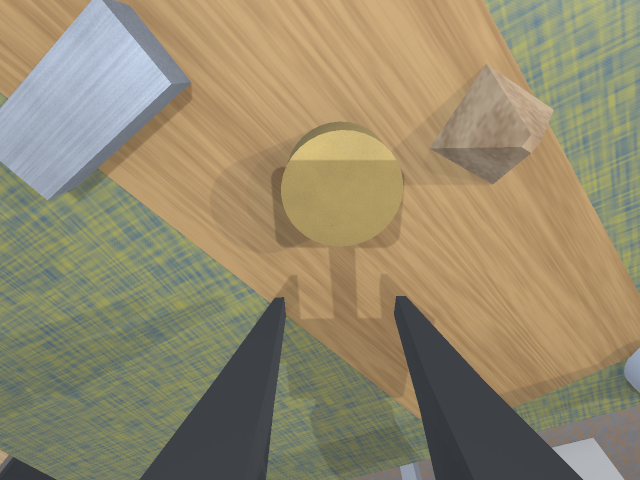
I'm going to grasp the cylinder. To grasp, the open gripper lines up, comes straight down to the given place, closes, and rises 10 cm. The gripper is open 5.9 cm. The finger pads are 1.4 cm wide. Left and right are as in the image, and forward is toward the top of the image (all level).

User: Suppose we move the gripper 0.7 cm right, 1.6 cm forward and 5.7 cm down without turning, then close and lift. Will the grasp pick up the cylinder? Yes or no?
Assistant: No

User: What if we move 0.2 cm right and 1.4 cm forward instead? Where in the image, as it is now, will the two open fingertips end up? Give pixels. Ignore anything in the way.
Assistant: (288, 285) and (402, 284)

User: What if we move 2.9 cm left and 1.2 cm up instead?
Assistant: (224, 322) and (342, 320)

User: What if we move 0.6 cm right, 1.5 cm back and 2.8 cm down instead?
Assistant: (300, 295) and (392, 294)

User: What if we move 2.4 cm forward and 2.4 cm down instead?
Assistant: (287, 244) and (391, 243)
